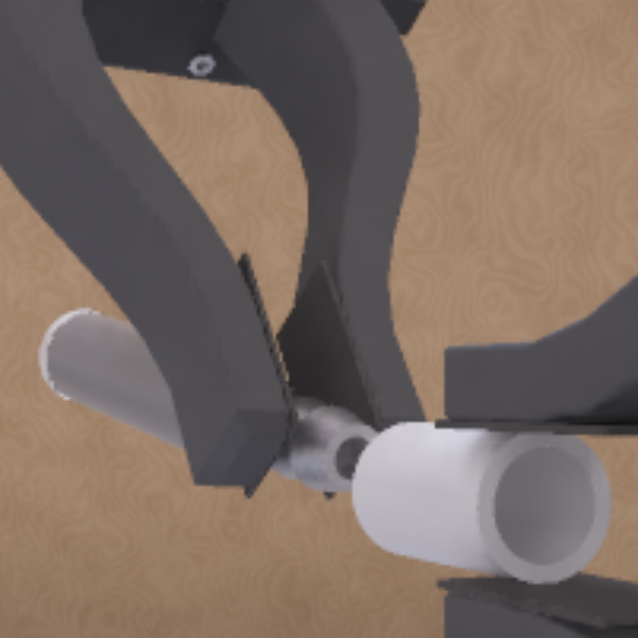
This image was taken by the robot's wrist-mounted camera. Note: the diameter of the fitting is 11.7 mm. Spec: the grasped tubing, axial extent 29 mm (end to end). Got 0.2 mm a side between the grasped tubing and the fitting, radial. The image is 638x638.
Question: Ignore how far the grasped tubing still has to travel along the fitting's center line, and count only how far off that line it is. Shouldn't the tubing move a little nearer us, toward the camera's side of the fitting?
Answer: No

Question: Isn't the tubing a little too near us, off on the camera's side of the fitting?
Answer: Yes

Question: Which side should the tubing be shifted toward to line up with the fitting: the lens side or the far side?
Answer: the far side

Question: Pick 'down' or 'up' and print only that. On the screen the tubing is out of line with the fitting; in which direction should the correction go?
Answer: up

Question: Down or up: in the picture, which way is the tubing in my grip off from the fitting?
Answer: down

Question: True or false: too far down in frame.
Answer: True

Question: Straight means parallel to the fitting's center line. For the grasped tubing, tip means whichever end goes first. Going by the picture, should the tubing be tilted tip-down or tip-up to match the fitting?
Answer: tip-up

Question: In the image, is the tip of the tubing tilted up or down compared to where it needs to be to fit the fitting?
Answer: down

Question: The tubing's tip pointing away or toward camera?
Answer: away
